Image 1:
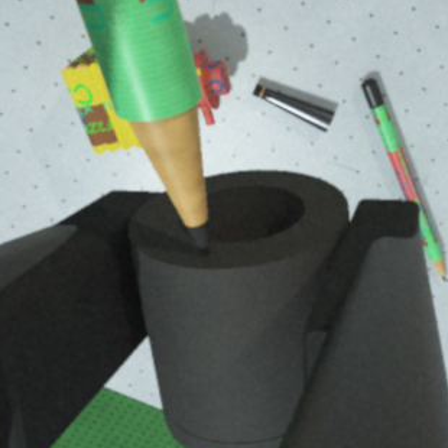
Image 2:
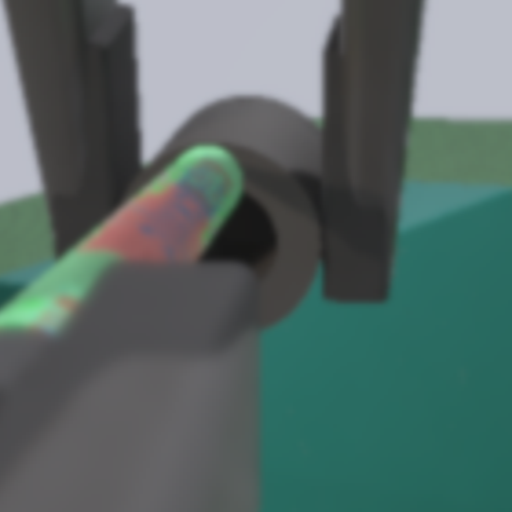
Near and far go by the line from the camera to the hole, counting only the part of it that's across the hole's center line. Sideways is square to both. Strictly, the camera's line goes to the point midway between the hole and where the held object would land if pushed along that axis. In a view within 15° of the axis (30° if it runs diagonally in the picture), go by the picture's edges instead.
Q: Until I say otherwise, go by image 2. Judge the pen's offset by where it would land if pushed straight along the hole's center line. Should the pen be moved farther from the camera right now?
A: Yes
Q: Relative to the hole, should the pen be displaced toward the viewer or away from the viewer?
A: Away from the viewer
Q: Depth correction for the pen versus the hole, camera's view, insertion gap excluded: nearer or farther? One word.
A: farther
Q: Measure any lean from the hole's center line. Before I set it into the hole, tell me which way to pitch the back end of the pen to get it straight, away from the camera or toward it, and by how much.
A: Away from the camera by 9°
